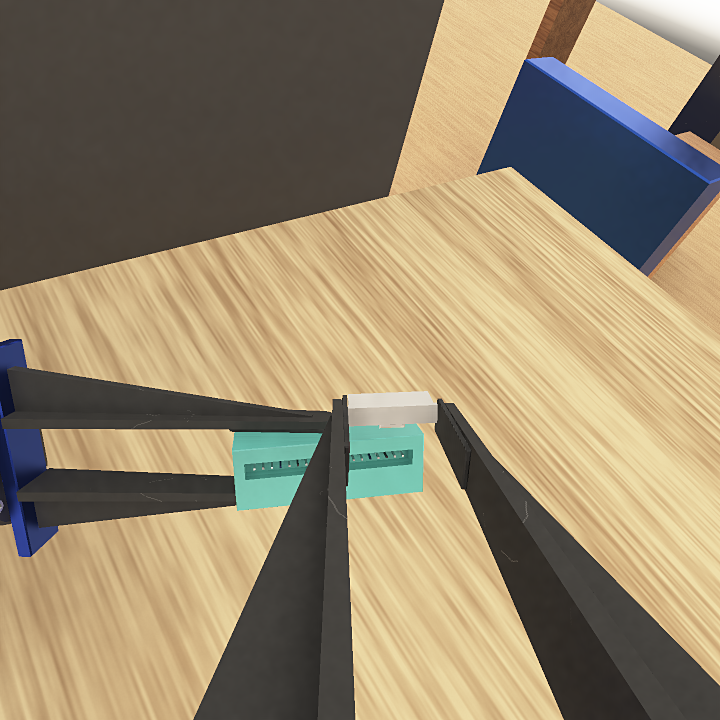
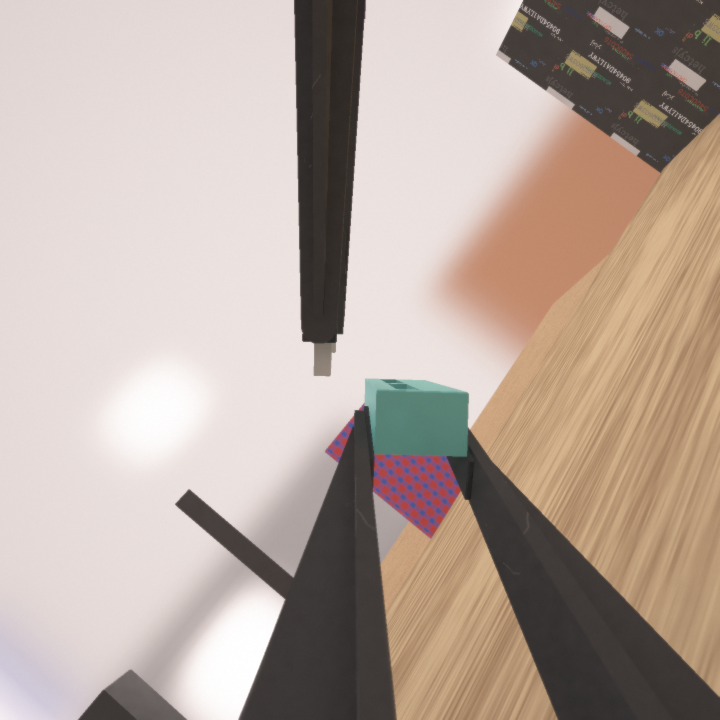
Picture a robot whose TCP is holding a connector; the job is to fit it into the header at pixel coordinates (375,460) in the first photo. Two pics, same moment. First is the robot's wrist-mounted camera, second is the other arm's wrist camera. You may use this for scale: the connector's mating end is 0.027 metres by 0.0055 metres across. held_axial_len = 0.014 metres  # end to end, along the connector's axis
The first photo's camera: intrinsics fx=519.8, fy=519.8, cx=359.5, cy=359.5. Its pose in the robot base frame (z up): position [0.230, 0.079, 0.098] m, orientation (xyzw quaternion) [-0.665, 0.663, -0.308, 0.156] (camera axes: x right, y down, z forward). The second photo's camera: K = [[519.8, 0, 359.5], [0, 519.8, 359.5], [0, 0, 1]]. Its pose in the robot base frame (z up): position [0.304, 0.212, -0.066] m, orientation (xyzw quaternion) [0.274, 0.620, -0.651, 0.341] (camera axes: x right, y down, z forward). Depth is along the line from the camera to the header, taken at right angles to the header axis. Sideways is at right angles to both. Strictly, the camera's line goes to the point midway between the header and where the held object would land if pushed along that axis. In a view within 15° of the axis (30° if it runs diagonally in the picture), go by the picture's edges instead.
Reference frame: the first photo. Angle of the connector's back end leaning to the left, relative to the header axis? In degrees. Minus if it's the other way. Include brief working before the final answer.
Leading end at (387, 400)
10 mm back along its center line: (390, 410)
If it were straight, that would be at (394, 410)
The difference has a component of 3.7 px to the left
At about 3.11 px/mm, that's 3.7 / 3.11 = 1.2 mm
Its back end leans asin(1.2 / 10) = 7° that way, so its leading end points to the right
Answer: +7

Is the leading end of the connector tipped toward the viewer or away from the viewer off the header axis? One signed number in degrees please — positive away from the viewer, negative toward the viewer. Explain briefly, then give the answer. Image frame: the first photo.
Leading end at (387, 400)
10 mm back along its center line: (390, 410)
If it were straight, that would be at (394, 410)
The difference has a component of 1.7 px toward the viewer
At about 2.84 px/mm, that's 1.7 / 2.84 = 0.6 mm
Its back end leans asin(0.6 / 10) = 3° that way, so its leading end points away from the viewer
Answer: +3

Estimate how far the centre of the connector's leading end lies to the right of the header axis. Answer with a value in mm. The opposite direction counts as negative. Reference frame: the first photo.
+13.8

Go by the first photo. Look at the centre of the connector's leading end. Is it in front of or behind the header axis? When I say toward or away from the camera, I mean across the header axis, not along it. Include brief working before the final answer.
The first photo: leading end at (387, 400), header at (375, 460)
The second photo: leading end at (323, 369), header at (391, 381)
Let g be the gap along the axis, d the offset away from the first photo's camera, and s the offset to the right in the first photo
s ≈ 13.8 mm
In the first photo it looks -16.5 mm out along the axis: 0.48 g + 0.87 d - 0.07 s = -16.5
In the second photo it looks 3.2 mm out along the axis: 1.0 g + 0.02 d + 0.04 s = 3.2
Solving: g = 3.0 mm, d = -19.5 mm
Answer: In front

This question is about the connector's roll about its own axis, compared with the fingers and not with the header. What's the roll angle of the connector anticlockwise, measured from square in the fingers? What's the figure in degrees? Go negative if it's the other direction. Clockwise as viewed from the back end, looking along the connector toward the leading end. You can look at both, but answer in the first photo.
+5
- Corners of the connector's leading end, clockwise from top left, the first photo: (347, 393), (427, 390), (427, 406), (348, 409)
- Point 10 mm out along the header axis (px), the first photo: (381, 473)
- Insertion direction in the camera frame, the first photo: [-0.17, -0.26, 0.95]
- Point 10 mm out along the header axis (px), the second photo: (392, 351)
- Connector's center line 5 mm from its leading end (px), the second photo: (323, 355)
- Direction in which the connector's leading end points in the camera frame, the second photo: [-0.03, 0.99, 0.14]
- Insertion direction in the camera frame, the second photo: [-0.03, 1.00, 0.00]
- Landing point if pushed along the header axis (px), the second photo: (323, 378)
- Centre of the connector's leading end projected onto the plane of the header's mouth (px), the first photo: (385, 397)
